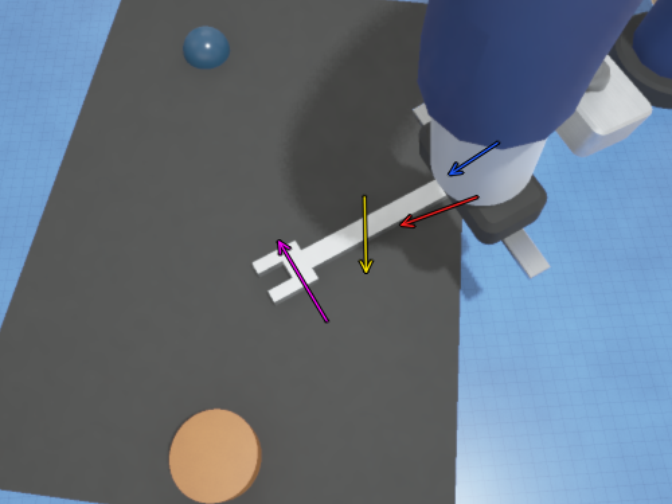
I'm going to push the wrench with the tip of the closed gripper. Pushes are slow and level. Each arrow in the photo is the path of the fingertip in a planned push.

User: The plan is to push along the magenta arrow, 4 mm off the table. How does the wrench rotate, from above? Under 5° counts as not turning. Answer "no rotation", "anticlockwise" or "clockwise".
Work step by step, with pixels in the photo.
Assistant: The push goes from (326, 321) to (279, 241).
In the photo, it goes mostly up.
The center of mass is at (362, 231).
The push's line passes left of the center of mass.
Pushing up, left of the center of mass, turns it clockwise.
Answer: clockwise
